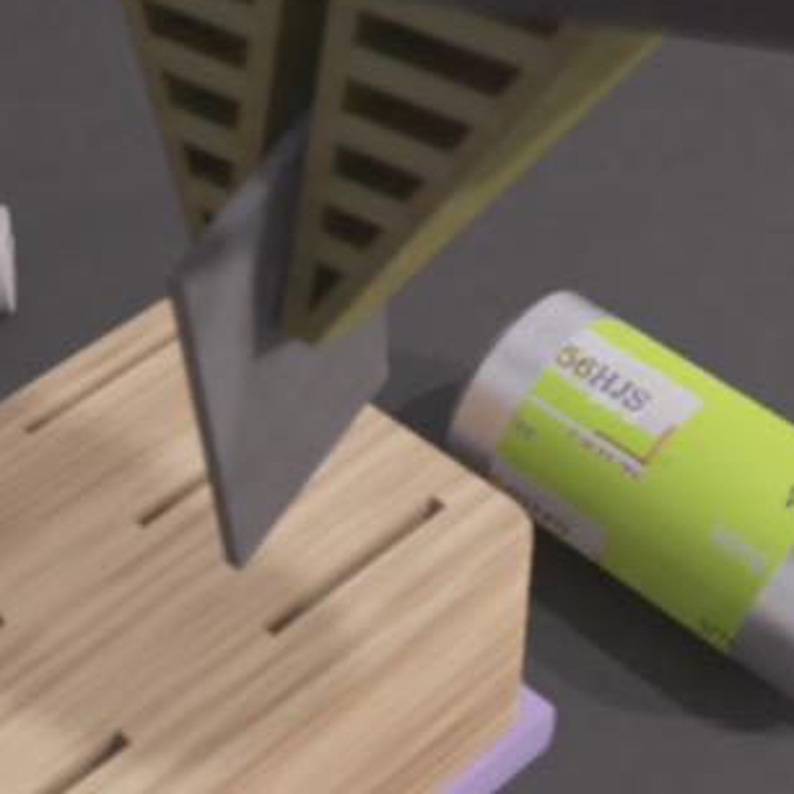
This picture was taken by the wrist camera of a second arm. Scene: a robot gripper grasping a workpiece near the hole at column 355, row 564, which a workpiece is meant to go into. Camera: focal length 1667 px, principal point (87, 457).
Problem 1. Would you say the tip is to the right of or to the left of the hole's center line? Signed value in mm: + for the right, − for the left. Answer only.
-5.3
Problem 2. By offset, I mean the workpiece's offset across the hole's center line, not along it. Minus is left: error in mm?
-5.3 mm
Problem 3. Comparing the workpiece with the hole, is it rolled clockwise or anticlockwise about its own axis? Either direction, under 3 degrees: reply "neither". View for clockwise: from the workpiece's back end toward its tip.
anticlockwise
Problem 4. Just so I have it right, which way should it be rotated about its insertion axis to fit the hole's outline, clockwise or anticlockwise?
Clockwise
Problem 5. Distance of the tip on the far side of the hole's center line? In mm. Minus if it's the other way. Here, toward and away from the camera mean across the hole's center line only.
-9.0
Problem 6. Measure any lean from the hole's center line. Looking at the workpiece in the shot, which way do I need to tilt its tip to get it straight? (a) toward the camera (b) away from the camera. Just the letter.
a
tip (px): (308, 469)
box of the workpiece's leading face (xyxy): [225, 371, 387, 572]
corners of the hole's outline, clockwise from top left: (258, 624), (432, 495), (448, 506), (274, 637)
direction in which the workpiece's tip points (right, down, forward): [0.17, 0.53, 0.83]
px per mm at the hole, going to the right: 7.5
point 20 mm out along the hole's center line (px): (352, 460)
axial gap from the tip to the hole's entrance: 28.2 mm
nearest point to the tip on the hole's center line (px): (350, 414)
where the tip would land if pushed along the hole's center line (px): (317, 617)
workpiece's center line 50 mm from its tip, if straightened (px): (286, 117)
